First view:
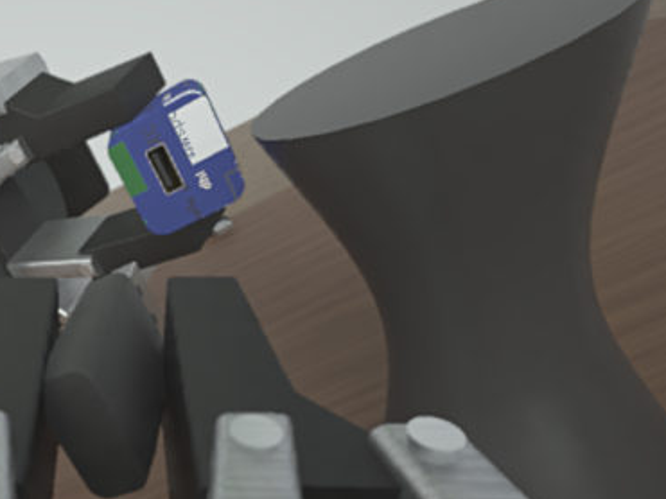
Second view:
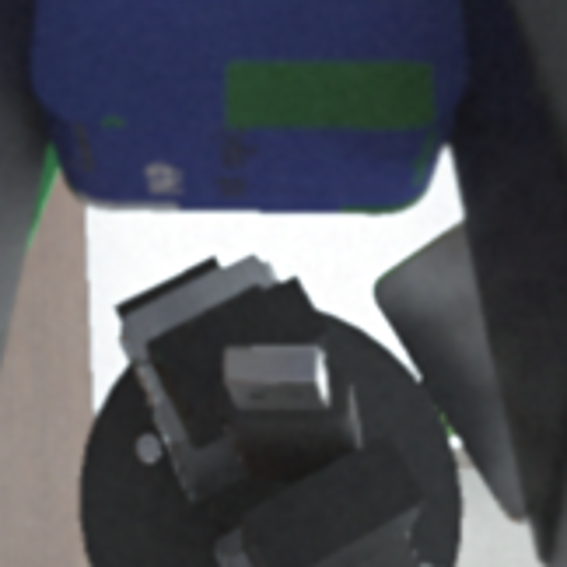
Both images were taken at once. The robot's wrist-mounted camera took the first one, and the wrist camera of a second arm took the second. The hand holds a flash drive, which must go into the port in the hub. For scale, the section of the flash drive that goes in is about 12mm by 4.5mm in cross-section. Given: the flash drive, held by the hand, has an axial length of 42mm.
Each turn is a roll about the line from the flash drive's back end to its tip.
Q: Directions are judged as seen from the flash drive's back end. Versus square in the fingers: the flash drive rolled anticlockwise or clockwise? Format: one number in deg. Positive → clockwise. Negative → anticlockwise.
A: -28.4
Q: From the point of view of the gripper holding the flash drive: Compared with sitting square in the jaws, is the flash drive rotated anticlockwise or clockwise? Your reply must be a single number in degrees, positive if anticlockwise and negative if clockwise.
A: +28.4
